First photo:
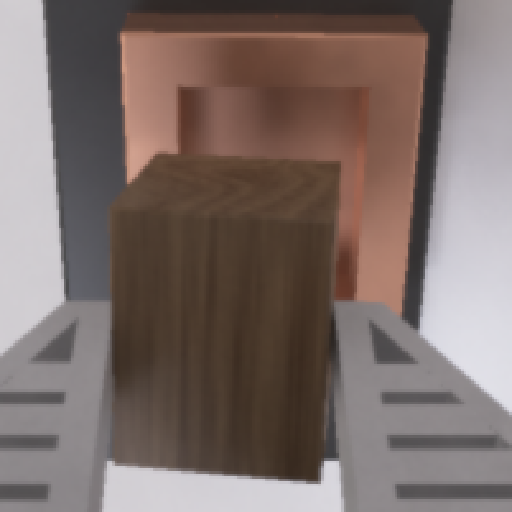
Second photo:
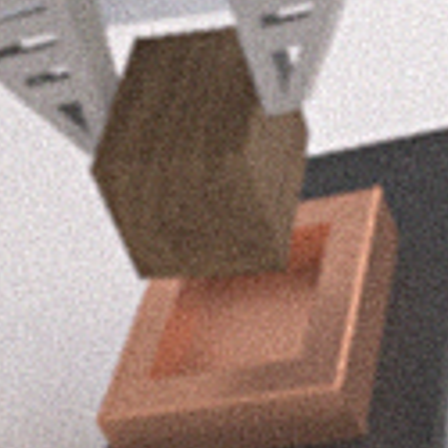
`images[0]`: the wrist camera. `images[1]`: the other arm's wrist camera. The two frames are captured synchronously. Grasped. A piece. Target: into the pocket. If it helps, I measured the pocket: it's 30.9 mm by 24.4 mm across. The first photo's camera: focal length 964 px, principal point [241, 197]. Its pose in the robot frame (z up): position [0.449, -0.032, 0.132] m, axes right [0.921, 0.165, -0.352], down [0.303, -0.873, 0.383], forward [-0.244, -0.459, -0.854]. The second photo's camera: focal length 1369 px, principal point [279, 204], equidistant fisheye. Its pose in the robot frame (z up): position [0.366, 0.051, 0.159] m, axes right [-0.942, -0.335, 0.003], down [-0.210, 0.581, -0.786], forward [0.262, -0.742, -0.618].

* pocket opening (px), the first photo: [270, 198]
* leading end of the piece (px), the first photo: [246, 270]
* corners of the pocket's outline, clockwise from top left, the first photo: [176, 86], [370, 87], [355, 300], [180, 299]
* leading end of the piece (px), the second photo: [228, 206]
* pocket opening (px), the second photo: [242, 298]
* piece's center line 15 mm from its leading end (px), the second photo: [199, 129]
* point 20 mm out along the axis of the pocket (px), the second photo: [190, 195]
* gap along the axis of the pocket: 15.3 mm
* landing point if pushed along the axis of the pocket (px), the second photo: [266, 284]
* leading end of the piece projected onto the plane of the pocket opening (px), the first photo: [244, 214]
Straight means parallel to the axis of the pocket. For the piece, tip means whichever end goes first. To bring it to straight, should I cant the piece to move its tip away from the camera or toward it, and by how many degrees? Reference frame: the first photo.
Tip toward the camera, 8°
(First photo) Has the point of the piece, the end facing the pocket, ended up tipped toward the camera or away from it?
Away from it
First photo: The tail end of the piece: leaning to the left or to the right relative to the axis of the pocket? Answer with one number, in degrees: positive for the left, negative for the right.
8
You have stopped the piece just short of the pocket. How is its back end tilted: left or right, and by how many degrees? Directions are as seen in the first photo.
Left, 8°
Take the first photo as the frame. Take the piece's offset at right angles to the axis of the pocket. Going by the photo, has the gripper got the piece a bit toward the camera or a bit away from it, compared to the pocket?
A bit away from the camera, 2.1 mm.
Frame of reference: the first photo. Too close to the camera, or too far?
Too far.
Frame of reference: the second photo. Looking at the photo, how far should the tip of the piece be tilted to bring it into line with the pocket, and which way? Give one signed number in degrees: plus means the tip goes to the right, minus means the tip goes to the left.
4°
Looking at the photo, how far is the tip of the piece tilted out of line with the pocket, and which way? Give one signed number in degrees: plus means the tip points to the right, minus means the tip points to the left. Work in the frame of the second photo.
-4°
